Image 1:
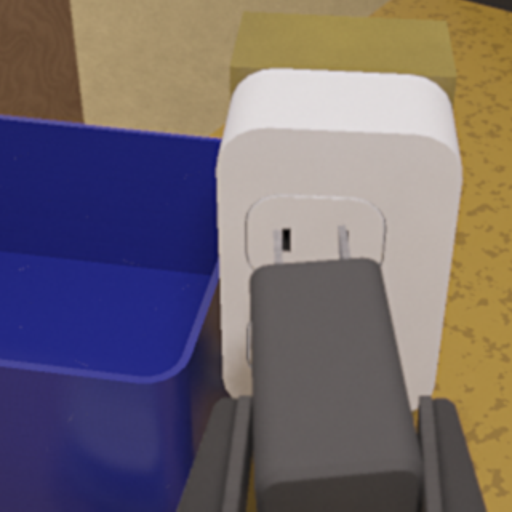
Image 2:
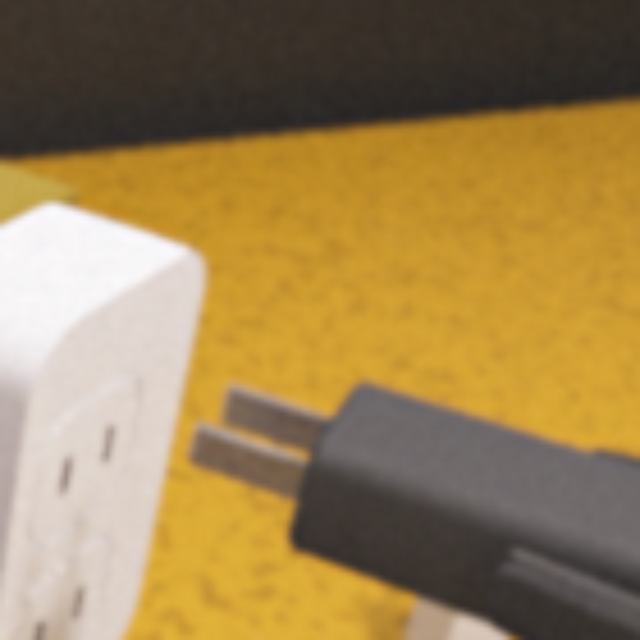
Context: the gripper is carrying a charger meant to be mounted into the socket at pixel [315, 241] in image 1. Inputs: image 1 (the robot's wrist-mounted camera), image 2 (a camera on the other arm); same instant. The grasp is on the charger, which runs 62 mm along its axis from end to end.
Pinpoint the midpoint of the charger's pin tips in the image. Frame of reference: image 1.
[309, 238]
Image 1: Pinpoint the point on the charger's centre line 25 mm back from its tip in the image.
[320, 329]
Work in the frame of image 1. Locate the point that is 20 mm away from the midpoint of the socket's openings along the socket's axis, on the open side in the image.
[311, 302]
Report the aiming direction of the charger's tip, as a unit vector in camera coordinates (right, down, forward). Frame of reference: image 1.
[-0.12, -0.53, 0.84]
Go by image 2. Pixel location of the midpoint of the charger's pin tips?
[208, 422]
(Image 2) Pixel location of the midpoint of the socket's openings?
[87, 459]
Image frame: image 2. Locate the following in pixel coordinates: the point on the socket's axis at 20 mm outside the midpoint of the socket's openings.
[202, 510]
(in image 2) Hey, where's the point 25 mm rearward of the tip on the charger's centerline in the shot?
[383, 483]
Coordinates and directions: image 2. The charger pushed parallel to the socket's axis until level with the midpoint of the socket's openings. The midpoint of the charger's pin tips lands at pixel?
[99, 378]
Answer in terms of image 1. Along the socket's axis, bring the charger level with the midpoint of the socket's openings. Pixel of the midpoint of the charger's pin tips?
[313, 185]
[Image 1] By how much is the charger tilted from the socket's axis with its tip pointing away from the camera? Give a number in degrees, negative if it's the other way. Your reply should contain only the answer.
0
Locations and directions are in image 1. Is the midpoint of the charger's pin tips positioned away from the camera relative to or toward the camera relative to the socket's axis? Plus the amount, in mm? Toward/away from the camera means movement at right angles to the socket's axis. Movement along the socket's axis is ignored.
Toward, 15.0 mm
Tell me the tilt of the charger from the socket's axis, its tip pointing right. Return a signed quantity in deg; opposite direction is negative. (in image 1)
-7
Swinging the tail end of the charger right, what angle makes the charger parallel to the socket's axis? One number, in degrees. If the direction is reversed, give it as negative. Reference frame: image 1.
-7
